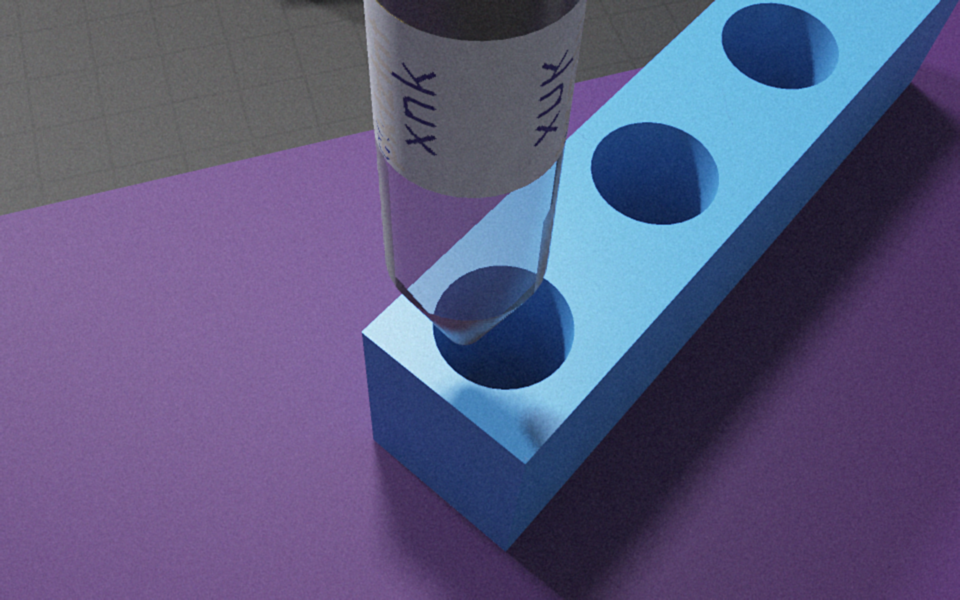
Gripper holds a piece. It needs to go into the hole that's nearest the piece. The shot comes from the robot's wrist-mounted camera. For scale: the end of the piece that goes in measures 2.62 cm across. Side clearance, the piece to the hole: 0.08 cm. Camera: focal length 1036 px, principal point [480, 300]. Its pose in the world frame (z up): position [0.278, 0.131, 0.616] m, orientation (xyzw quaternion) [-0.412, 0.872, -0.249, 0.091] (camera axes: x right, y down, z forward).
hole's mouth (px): [503, 325]
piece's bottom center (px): [464, 329]
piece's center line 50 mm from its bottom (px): [470, 138]
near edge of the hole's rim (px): [497, 389]
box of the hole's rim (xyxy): [432, 265, 574, 389]
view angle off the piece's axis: 31.8°

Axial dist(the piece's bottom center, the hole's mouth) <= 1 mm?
no
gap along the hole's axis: 14 mm
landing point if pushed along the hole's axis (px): [462, 364]
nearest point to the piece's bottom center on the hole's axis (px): [508, 289]

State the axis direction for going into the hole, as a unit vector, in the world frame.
[0.00, 0.00, -1.00]

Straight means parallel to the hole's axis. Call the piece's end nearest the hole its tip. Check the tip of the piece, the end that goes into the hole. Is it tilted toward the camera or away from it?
Toward the camera

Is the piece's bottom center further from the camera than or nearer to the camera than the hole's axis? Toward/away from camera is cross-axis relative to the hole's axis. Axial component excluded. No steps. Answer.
nearer

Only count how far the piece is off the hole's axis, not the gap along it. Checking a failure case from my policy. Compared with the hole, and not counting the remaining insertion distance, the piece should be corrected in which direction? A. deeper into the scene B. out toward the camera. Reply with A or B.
A

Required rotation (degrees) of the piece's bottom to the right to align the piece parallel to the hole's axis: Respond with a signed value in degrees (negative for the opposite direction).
-1.2

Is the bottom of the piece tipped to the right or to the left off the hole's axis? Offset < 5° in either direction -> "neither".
neither

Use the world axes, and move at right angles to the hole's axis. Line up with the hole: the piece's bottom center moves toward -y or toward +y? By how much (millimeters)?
-y, 12 mm

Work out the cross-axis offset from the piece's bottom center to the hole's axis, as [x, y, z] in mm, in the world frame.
[1.4, -11.7, 0.0]

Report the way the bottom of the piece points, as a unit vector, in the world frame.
[-0.05, 0.02, -1.00]
